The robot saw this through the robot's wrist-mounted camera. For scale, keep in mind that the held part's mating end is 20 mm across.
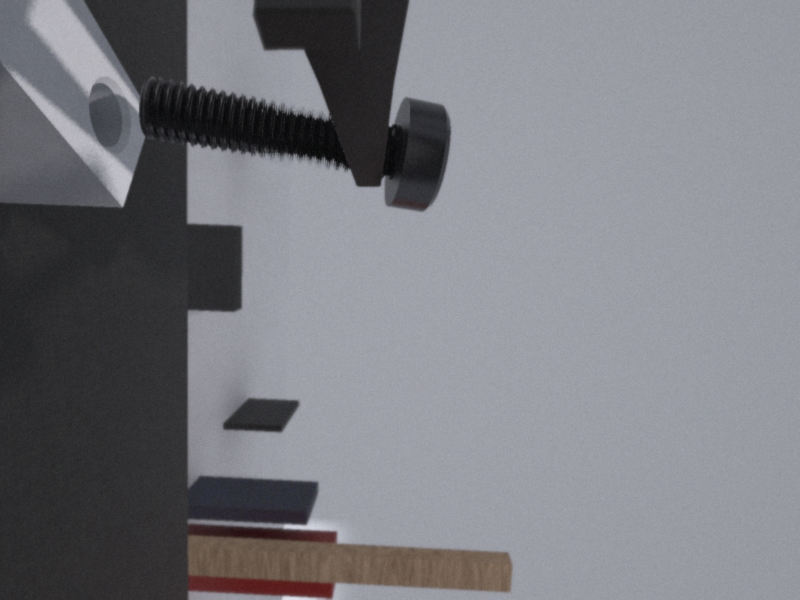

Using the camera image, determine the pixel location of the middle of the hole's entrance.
(111, 115)
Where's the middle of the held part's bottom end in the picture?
(147, 107)
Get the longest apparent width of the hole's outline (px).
65
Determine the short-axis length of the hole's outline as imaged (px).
33
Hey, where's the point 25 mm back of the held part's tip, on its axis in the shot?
(227, 122)
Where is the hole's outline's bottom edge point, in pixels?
(115, 147)
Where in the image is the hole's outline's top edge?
(107, 83)
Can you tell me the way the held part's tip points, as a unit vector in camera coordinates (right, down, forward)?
[-0.97, -0.12, -0.20]
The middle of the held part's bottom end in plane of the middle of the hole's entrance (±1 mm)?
No
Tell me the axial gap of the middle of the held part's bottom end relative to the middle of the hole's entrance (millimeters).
15
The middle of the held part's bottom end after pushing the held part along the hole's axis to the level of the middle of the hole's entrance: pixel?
(102, 105)
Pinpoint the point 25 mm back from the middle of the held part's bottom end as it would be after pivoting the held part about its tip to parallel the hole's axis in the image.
(224, 110)
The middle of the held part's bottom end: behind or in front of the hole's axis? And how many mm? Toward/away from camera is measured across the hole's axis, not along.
4 mm in front
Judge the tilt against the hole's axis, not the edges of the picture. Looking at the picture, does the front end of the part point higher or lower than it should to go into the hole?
higher
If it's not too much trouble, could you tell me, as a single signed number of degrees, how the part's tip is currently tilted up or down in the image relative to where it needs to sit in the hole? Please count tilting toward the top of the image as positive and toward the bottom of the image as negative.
+9°
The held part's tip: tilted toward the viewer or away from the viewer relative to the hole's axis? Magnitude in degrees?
11° toward
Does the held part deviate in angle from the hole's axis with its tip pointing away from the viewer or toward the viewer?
Toward
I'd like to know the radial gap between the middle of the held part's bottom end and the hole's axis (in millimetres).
5
